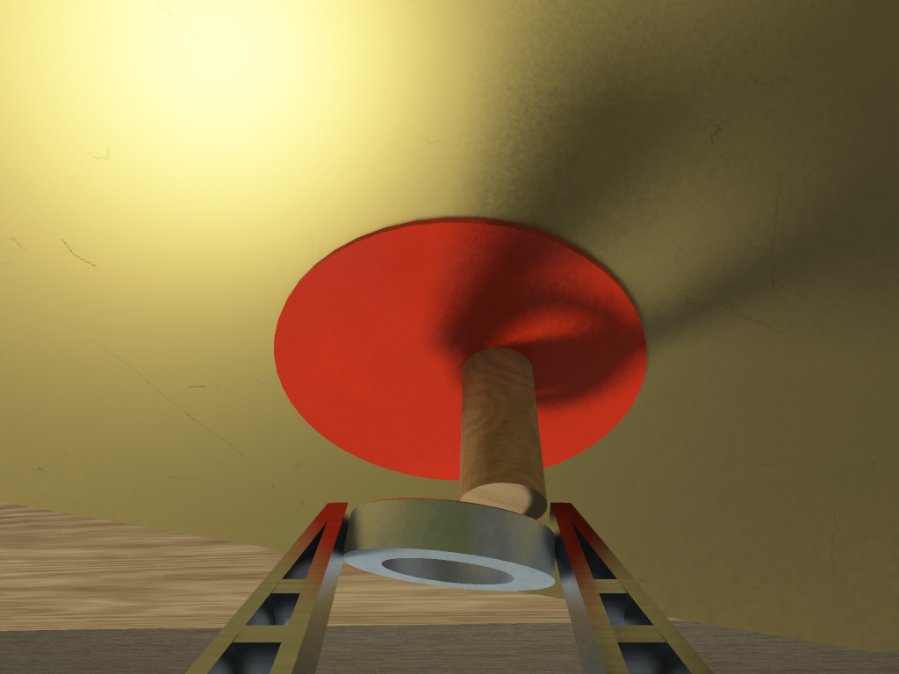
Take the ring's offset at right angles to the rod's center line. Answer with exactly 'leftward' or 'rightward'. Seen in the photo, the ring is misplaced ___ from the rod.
leftward

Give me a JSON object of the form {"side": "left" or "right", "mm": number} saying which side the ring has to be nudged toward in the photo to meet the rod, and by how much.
{"side": "right", "mm": 11.6}

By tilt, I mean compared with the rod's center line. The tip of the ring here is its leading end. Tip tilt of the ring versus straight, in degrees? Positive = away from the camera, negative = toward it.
-14°

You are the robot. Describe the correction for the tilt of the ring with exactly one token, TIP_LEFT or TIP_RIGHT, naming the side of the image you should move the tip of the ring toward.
TIP_LEFT

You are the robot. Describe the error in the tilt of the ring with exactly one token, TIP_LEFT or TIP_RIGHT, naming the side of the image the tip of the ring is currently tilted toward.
TIP_RIGHT
